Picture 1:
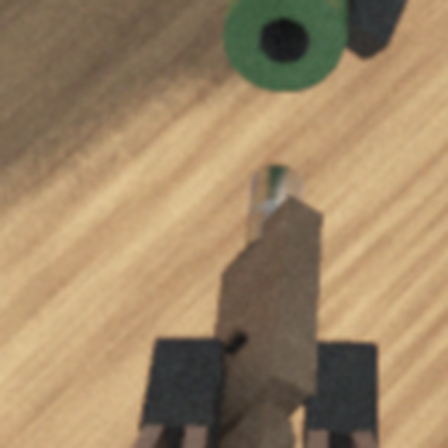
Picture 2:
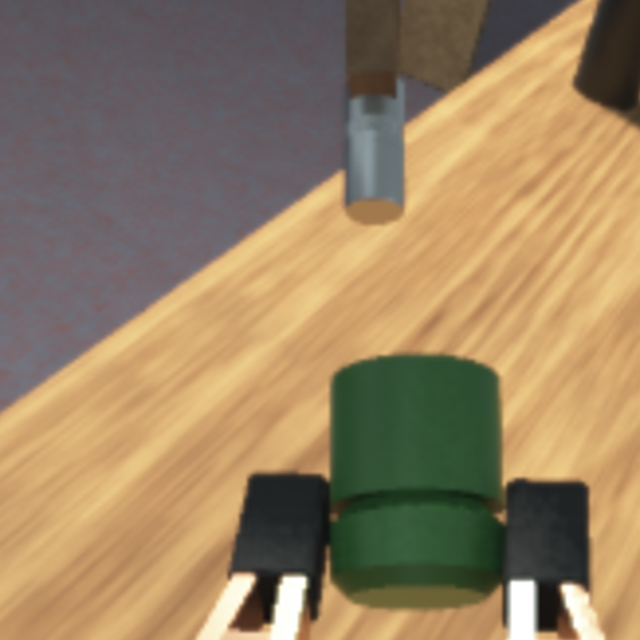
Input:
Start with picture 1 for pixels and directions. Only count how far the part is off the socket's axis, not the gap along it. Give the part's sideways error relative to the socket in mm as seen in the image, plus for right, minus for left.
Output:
+1.0 mm
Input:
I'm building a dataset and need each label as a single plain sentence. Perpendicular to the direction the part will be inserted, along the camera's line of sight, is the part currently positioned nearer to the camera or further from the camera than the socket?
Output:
It is positioned further from the camera.
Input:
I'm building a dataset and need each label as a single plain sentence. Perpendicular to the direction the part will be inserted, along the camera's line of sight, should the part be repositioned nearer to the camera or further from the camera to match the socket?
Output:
It should be repositioned nearer to the camera.
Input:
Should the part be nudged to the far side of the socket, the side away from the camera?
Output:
No
